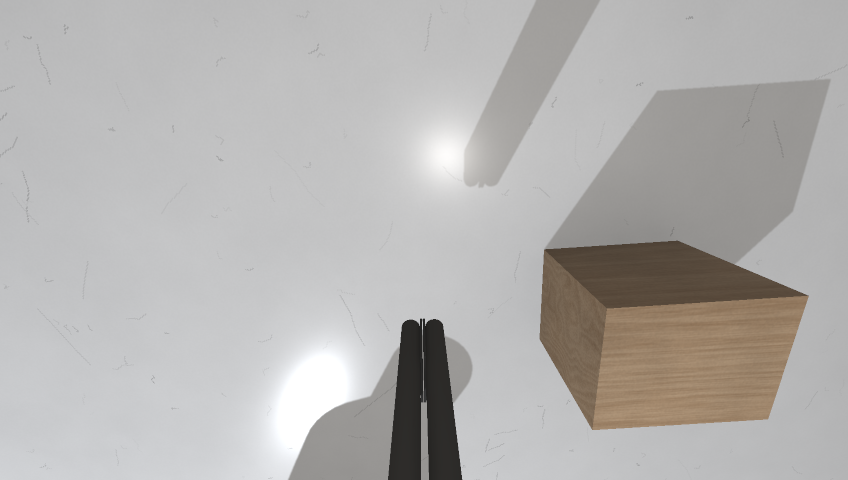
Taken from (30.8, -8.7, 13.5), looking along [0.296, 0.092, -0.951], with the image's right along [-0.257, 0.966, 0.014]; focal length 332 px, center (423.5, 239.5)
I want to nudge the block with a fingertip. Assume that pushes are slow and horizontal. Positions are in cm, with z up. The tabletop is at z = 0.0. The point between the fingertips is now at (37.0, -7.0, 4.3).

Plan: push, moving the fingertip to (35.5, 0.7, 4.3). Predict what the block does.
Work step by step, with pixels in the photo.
The push goes from (422, 338) to (656, 350).
In the photo, it goes mostly right.
The center of mass is at (640, 322). Projected to the push's height, it's at (673, 351).
The push's line passes through the center of mass.
Pushing right, through the center of mass, slides it with almost no turn.
Answer: It slides along with almost no turn.
